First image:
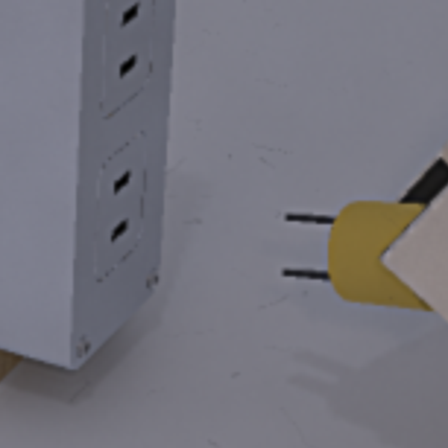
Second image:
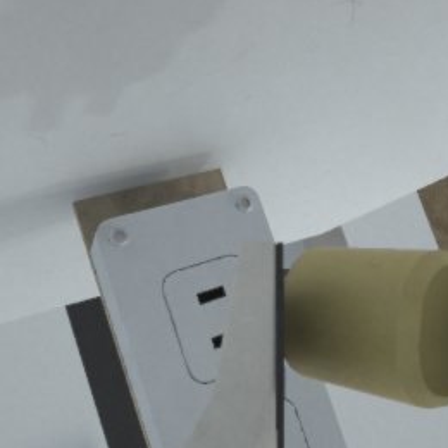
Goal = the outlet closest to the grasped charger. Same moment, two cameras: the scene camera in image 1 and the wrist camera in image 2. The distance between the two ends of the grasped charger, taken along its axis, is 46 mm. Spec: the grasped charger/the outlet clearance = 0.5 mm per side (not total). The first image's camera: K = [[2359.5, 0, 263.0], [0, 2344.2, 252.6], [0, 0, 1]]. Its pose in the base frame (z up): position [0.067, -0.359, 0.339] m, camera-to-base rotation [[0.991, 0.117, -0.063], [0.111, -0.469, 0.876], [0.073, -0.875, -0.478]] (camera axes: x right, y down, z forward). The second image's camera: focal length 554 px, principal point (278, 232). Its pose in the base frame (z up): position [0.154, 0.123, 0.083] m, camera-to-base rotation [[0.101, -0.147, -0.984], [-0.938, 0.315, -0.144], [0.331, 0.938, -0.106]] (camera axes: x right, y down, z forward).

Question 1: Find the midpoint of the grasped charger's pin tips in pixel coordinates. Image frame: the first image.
(291, 244)
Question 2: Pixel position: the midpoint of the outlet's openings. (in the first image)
(120, 206)
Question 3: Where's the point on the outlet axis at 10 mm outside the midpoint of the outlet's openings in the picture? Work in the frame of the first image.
(159, 216)
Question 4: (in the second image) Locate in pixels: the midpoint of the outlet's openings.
(218, 316)
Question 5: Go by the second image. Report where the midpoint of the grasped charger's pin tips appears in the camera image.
(252, 301)
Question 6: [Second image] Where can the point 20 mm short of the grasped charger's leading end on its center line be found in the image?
(324, 311)
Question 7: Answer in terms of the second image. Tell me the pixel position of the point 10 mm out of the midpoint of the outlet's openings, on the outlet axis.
(229, 313)
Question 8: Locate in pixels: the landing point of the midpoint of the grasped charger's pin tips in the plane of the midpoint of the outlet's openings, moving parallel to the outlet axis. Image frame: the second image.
(202, 319)
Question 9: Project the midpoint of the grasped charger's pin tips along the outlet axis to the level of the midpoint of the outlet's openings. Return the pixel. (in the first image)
(129, 201)
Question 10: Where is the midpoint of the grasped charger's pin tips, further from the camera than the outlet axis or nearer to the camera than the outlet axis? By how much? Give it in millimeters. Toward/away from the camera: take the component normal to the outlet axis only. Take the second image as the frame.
4.6 mm nearer
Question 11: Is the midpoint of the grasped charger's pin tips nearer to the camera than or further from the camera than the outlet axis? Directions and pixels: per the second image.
Nearer
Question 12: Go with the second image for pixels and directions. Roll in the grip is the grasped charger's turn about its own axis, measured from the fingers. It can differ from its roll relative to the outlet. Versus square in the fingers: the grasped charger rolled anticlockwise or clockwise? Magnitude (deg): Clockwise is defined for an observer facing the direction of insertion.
7 deg clockwise
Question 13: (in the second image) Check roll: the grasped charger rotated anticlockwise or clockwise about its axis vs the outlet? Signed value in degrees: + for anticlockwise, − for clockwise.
-20
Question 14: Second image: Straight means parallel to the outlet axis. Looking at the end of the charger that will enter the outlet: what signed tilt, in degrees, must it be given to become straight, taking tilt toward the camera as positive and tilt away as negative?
-17°
